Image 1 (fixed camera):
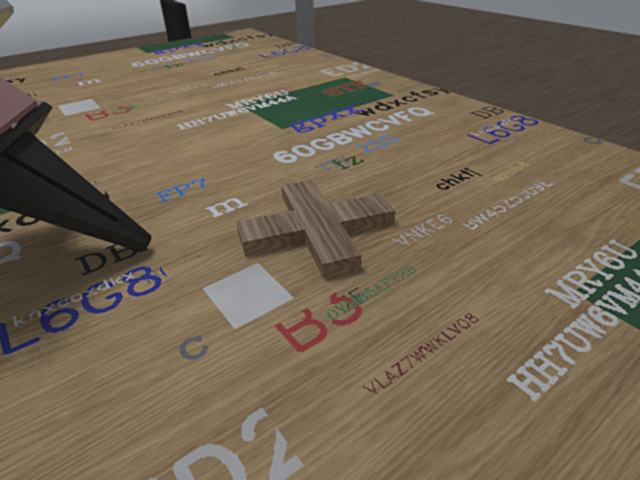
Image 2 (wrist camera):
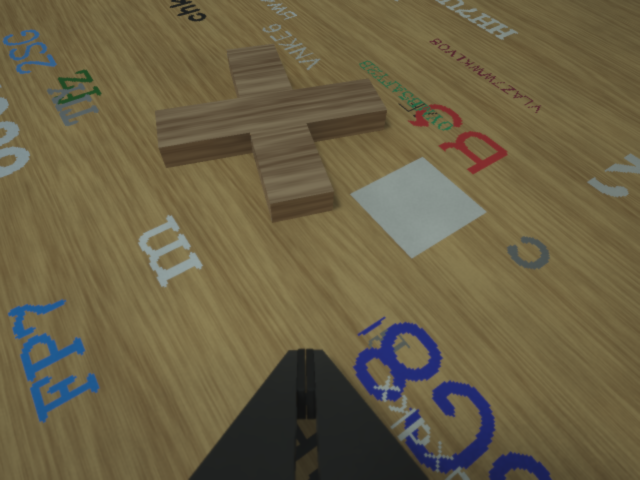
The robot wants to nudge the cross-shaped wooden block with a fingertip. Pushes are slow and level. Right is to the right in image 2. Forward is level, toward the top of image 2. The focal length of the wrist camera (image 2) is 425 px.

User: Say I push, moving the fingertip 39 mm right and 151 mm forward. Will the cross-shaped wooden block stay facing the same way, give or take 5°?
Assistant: No.

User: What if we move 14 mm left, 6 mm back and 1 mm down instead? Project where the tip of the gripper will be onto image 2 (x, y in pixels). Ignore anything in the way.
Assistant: (257, 381)
